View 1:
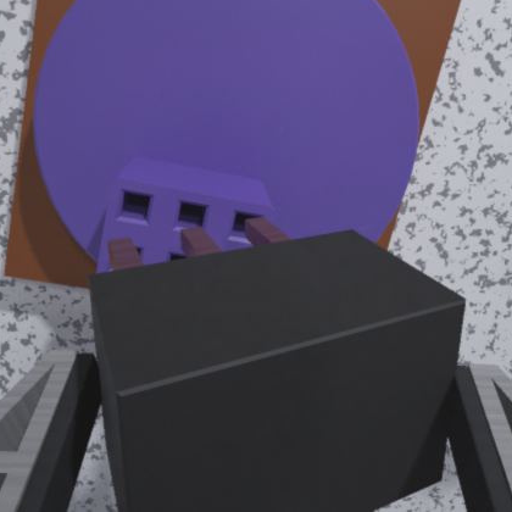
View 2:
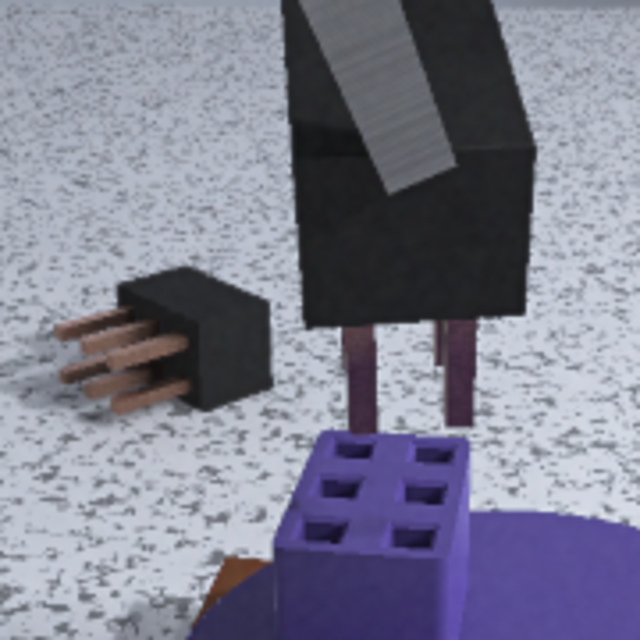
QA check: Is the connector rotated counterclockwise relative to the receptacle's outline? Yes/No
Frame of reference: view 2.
Yes
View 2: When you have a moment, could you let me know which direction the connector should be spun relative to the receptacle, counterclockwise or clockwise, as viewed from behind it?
Clockwise
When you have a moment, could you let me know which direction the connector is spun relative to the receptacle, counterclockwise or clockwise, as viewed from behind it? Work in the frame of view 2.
Counterclockwise
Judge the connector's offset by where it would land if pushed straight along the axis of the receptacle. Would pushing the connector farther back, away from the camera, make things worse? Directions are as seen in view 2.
No
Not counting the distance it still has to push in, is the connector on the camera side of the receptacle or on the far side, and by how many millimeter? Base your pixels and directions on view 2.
On the camera side, 1.8 mm.
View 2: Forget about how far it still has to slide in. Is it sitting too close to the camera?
Yes
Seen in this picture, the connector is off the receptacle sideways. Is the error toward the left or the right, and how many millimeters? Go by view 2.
Toward the right, 3.0 mm
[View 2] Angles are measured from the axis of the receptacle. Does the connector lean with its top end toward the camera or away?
toward
